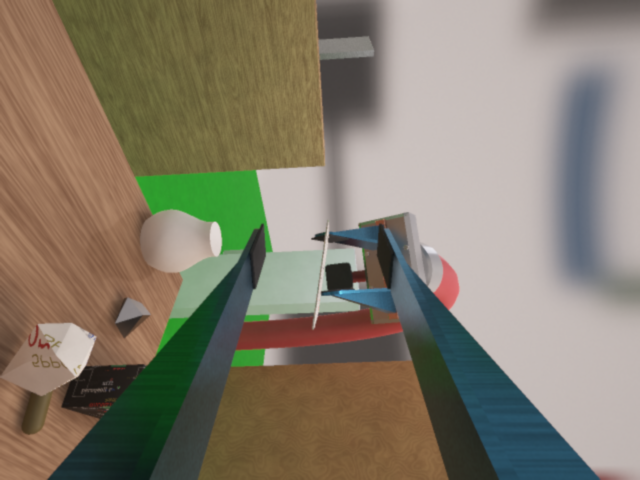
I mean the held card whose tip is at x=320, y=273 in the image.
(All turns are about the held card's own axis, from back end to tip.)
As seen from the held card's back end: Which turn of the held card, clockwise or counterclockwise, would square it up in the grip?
Clockwise

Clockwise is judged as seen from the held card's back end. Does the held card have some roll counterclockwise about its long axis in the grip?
Yes

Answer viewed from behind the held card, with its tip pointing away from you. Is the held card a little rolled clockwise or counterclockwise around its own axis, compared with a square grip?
Counterclockwise

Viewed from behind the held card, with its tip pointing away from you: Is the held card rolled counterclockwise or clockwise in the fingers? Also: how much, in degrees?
Counterclockwise, 14 deg
